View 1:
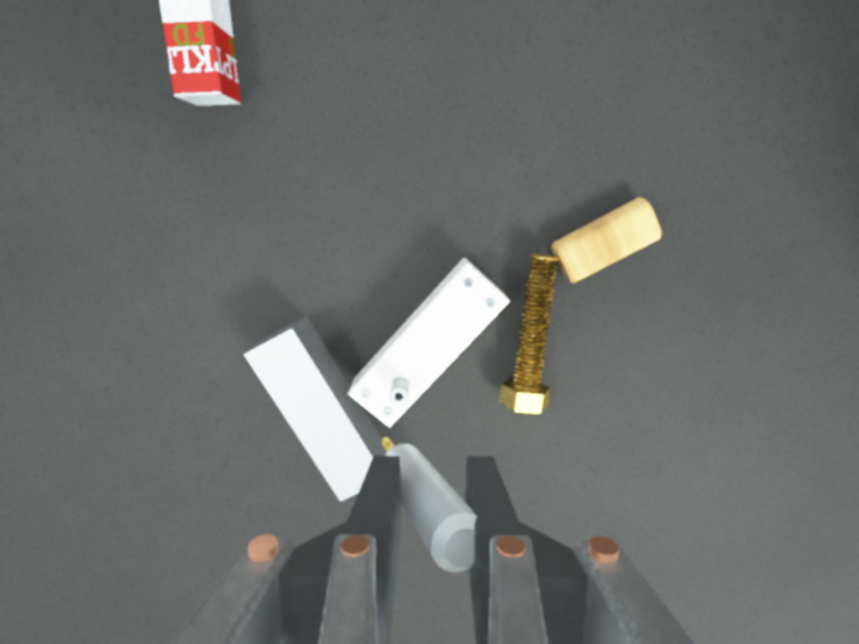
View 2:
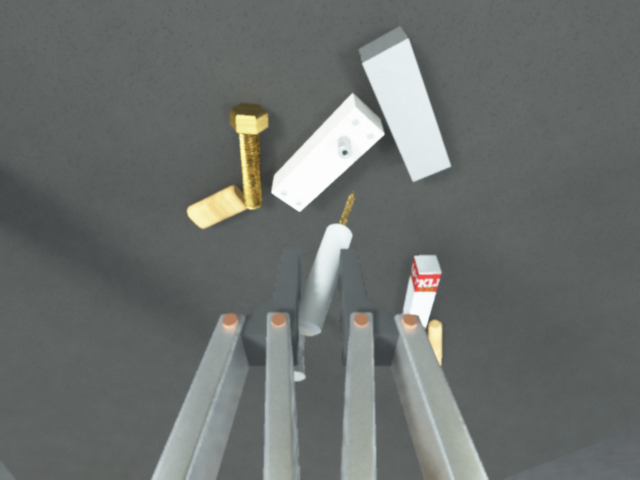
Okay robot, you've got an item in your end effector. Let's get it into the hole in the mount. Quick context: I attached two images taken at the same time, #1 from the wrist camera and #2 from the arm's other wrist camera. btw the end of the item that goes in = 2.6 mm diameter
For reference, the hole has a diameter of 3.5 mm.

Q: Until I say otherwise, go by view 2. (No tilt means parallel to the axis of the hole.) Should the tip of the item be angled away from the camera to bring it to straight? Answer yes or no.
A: yes
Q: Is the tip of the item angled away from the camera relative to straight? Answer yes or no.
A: no
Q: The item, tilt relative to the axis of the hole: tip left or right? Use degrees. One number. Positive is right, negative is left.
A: 19
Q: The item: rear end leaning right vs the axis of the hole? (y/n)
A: no
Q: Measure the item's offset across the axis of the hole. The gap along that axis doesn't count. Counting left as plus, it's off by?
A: -2.4 mm
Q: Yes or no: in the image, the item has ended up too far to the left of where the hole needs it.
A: No
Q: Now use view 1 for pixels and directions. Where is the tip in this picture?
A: (383, 438)
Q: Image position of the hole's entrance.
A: (398, 397)
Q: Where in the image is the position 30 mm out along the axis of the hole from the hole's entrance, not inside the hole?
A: (392, 432)
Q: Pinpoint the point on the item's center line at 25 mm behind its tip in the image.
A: (402, 463)
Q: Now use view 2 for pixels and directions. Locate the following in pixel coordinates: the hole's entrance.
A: (345, 153)
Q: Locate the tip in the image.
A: (354, 191)
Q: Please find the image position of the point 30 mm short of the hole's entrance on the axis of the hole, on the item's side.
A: (348, 185)
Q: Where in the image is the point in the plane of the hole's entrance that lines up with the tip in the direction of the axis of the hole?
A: (349, 153)
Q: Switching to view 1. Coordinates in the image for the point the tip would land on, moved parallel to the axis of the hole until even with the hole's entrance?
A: (392, 396)
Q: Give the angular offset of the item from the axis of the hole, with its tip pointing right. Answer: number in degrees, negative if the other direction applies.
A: -15
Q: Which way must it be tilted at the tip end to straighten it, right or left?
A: right
